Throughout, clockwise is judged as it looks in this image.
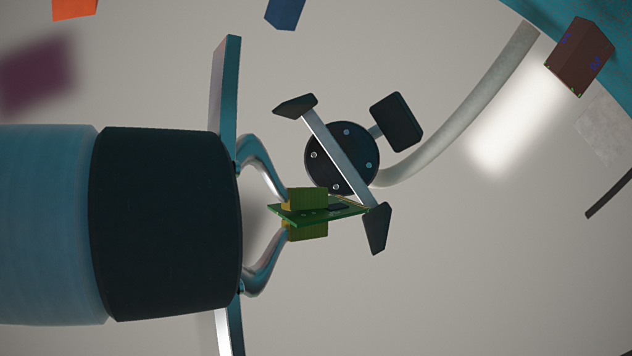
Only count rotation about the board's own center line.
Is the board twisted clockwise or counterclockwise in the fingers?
clockwise
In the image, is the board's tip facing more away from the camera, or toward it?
away
